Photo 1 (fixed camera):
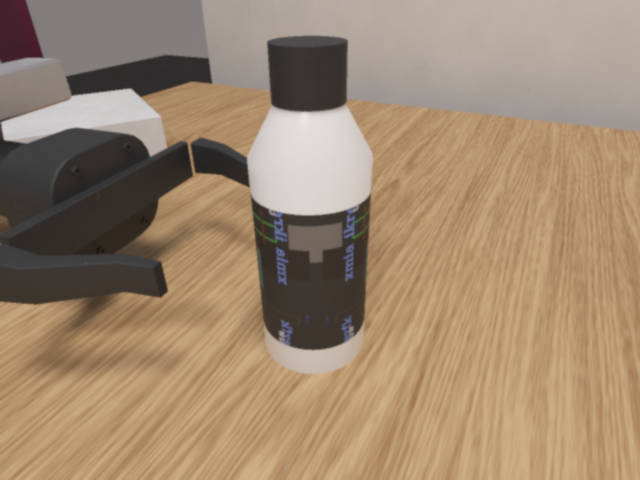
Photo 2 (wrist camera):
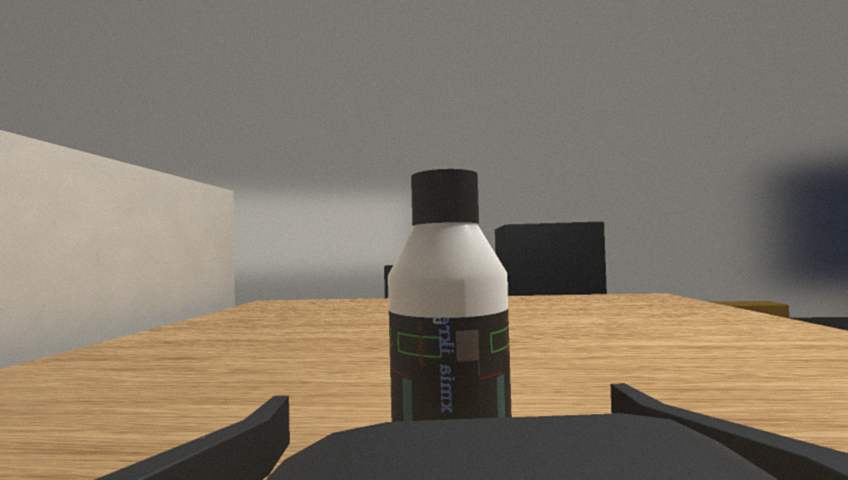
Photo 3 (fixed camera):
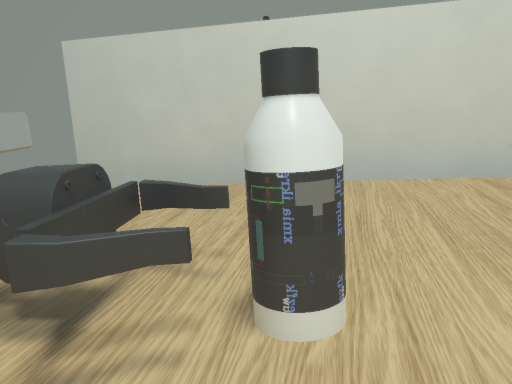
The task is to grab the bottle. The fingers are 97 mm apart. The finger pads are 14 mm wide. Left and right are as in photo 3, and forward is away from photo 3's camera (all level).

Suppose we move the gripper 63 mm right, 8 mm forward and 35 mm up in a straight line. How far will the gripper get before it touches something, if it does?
All the way
